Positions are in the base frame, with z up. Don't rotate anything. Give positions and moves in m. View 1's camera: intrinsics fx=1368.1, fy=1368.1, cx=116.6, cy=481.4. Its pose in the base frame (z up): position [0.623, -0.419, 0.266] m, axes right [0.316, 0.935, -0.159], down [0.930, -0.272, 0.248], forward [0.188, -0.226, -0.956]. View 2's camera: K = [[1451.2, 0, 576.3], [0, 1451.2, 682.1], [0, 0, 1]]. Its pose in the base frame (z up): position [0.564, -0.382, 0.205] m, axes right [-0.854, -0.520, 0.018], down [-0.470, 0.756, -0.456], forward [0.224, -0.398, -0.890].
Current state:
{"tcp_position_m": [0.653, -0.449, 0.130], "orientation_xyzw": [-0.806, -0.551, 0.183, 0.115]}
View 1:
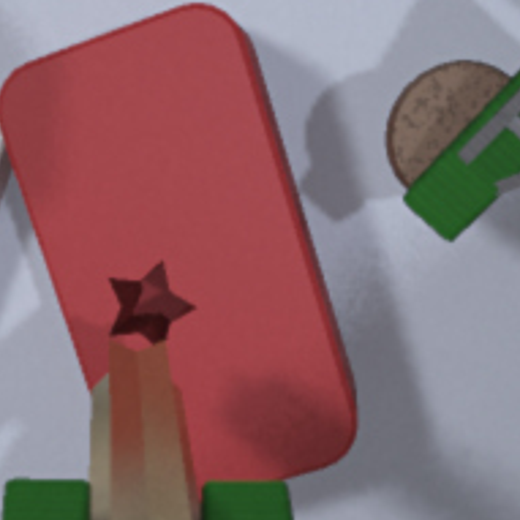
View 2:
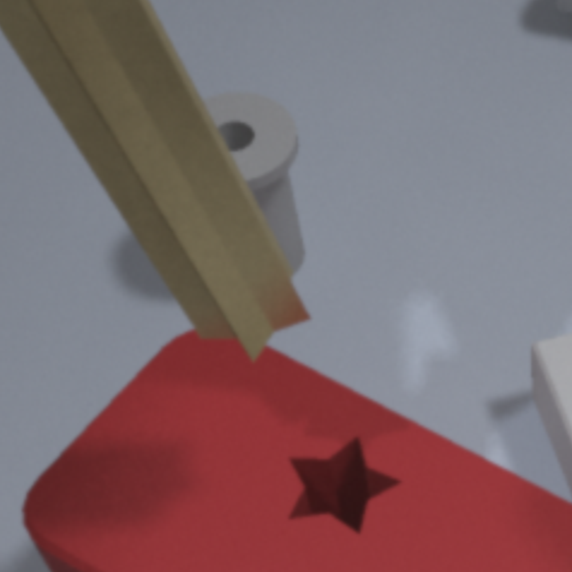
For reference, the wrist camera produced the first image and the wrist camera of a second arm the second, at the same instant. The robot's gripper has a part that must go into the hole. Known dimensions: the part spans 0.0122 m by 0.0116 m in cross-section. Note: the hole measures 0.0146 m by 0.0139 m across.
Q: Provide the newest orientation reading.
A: [-0.806, -0.551, 0.183, 0.115]
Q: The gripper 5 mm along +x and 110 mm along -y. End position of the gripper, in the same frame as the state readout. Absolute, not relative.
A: [0.658, -0.559, 0.130]
